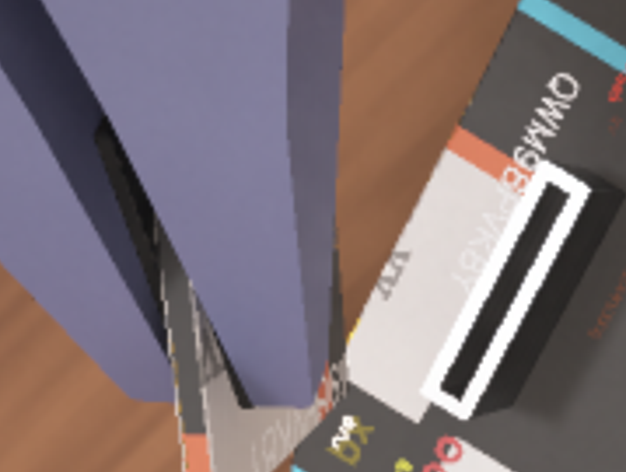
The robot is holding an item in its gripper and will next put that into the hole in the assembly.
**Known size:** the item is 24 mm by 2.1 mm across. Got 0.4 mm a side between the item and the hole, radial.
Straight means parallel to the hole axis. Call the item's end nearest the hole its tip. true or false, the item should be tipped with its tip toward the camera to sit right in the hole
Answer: true
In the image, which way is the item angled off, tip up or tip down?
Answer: Tip up
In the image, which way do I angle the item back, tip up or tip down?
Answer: Tip down
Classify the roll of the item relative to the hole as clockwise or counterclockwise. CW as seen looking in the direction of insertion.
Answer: counterclockwise
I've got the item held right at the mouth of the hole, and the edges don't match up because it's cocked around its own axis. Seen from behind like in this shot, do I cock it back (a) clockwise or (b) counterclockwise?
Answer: a
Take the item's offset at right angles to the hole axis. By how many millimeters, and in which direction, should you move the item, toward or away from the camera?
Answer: 4 mm toward the camera
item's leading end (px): (326, 252)
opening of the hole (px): (503, 292)
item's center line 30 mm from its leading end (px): (196, 350)
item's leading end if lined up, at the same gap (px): (376, 301)
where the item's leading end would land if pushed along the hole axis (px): (462, 252)
